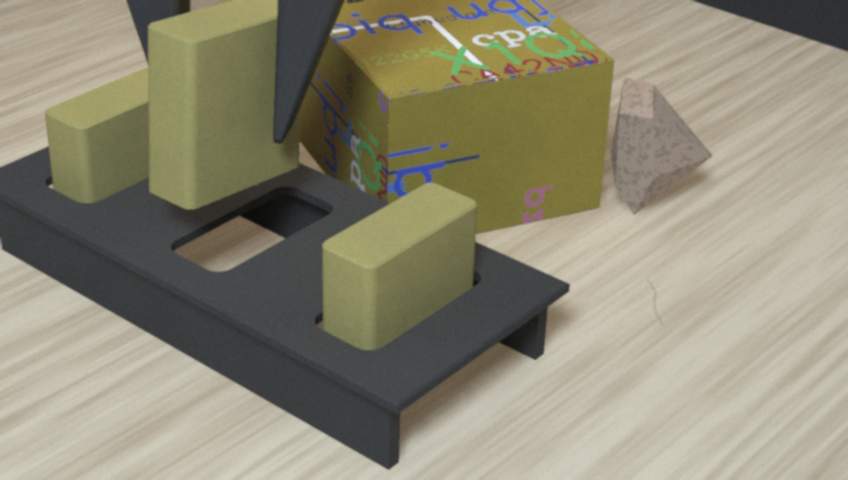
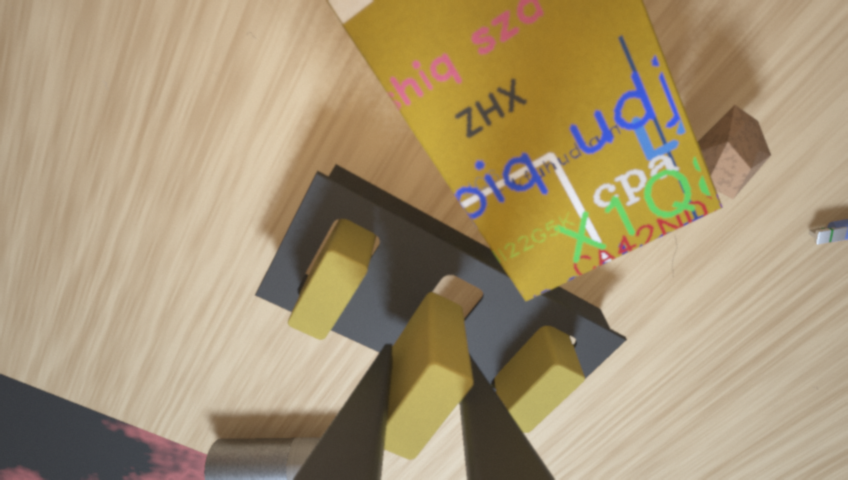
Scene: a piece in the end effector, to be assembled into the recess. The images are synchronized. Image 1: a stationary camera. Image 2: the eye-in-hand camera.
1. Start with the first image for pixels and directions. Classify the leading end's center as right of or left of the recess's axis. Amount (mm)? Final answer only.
Left, 5 mm

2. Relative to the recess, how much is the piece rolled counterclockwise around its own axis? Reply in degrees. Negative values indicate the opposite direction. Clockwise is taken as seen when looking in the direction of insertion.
1

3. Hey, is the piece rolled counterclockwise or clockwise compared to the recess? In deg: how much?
Counterclockwise, 1 deg

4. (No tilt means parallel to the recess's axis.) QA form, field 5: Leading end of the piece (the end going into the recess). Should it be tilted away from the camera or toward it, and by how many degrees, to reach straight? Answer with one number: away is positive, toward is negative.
4°

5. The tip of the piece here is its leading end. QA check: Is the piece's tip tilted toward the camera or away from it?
The tip is tilted 4° toward the camera.

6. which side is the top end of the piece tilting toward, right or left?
right

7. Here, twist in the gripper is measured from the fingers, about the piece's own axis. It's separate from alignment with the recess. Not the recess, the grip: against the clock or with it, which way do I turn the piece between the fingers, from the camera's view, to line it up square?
against

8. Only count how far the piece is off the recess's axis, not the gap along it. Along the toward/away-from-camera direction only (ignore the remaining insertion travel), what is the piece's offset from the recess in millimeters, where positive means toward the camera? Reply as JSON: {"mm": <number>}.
{"mm": -3}

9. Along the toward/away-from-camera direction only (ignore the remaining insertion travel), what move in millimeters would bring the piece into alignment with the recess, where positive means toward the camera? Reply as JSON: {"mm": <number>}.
{"mm": 3}
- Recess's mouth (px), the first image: (253, 227)
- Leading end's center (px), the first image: (225, 179)
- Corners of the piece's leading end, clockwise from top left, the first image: (147, 191), (258, 149), (299, 167), (190, 211)
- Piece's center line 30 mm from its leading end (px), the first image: (228, 42)
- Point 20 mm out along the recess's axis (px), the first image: (250, 142)
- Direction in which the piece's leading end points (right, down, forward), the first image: [-0.07, 0.89, 0.45]
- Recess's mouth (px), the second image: (440, 318)
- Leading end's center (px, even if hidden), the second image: (422, 335)
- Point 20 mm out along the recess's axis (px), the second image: (439, 358)
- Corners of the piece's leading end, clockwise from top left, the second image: (430, 290), (463, 307), (414, 375), (383, 361)
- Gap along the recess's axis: 10 mm
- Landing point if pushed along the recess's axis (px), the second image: (423, 315)
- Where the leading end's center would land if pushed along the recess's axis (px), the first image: (227, 221)
